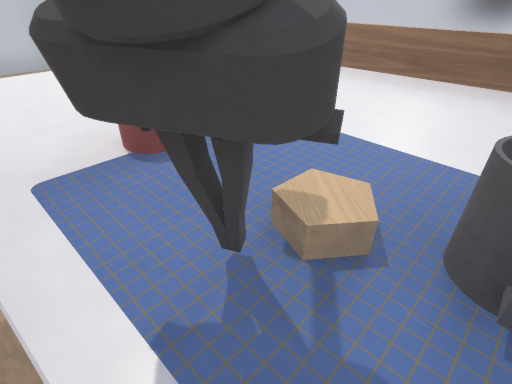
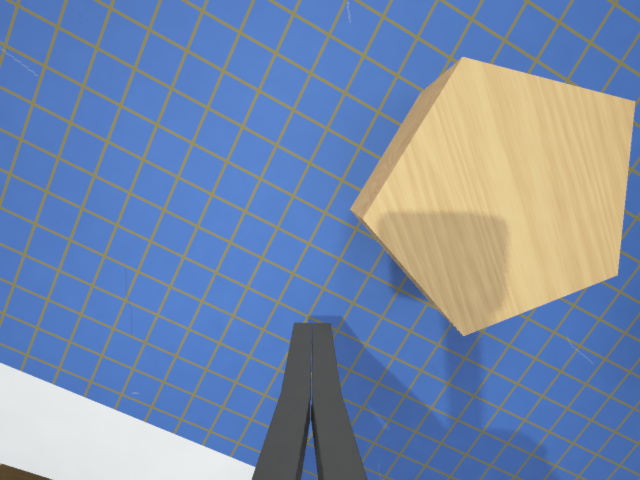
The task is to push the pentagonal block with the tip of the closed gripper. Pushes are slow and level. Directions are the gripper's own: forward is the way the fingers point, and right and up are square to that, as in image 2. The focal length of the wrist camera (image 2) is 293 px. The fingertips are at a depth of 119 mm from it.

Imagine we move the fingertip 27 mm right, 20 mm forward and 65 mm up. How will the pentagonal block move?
It slides, and turns clockwise by about 30° (seen from above).

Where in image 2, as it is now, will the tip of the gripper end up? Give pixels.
[388, 163]

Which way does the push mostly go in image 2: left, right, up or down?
up

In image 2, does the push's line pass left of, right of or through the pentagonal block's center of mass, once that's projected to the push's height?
Left of it
